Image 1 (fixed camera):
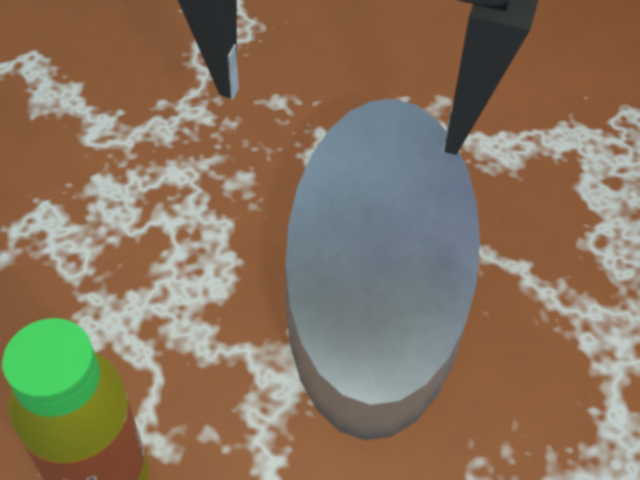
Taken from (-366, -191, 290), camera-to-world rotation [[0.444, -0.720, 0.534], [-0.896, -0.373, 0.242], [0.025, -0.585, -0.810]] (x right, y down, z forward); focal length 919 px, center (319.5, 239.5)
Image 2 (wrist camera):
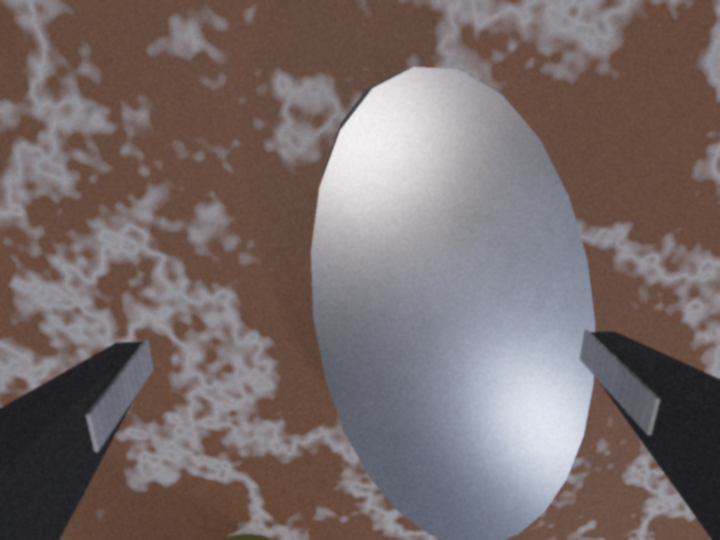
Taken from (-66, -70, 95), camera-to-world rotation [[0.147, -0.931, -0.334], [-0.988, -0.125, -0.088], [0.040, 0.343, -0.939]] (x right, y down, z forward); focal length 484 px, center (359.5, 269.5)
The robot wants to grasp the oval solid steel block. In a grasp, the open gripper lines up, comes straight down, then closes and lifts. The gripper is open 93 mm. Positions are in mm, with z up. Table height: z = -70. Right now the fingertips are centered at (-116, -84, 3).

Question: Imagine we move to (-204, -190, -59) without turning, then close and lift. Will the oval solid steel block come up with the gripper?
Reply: No.
